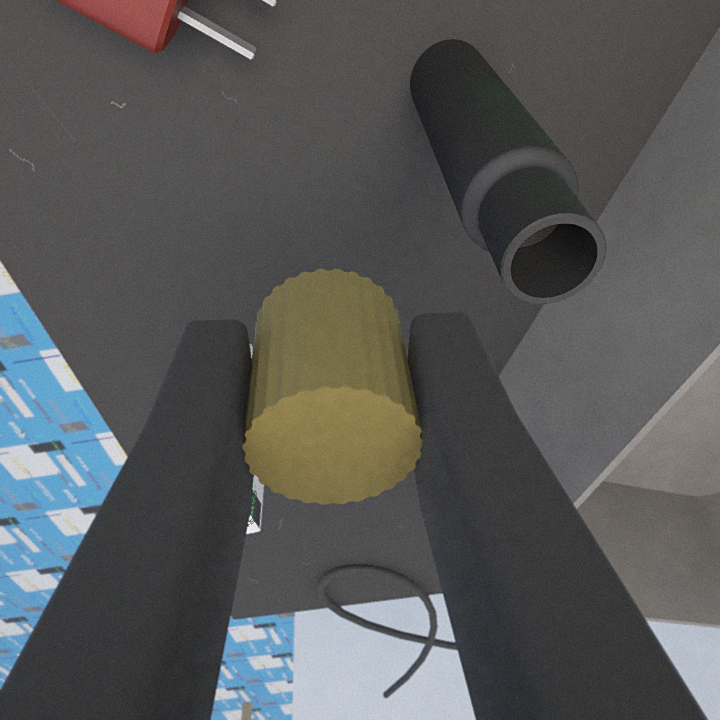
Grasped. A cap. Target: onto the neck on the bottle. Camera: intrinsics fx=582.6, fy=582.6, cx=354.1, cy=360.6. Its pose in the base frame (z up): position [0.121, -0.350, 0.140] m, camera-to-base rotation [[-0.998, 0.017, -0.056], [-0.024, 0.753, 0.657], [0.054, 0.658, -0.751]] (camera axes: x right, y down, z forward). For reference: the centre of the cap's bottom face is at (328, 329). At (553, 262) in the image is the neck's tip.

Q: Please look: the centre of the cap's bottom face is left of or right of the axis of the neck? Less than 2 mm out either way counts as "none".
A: Left
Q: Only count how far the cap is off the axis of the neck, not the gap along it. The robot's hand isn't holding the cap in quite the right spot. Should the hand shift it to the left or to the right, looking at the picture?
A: It should shift it to the right.
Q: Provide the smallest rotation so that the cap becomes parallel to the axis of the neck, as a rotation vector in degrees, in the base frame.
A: [0, 0, 0]
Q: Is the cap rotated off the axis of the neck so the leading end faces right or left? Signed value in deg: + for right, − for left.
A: -0.5
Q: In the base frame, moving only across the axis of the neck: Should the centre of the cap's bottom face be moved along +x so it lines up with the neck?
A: No
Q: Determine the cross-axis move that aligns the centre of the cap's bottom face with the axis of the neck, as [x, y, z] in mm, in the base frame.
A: [-35.3, -12.5, 0.0]
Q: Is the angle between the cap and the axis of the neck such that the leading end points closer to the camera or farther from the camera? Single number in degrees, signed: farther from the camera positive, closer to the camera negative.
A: -0.2
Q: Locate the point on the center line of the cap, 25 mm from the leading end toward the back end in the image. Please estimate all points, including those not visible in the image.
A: (333, 444)
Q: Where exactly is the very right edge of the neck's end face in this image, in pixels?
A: (607, 246)
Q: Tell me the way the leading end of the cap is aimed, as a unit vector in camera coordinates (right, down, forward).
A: [-0.06, -0.66, 0.75]
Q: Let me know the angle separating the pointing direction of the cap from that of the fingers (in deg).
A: 0.6 degrees
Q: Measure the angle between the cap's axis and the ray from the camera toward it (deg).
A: 38.1 degrees
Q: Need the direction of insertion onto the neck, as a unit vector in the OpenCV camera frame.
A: [-0.05, -0.66, 0.75]
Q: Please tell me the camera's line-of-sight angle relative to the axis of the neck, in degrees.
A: 37.9 degrees
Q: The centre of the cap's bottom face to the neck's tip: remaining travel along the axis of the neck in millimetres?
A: 0.3 mm
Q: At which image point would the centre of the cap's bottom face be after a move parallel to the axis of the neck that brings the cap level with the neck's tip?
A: (328, 329)
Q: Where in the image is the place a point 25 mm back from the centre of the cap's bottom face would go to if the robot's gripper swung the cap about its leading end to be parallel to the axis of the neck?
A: (331, 444)
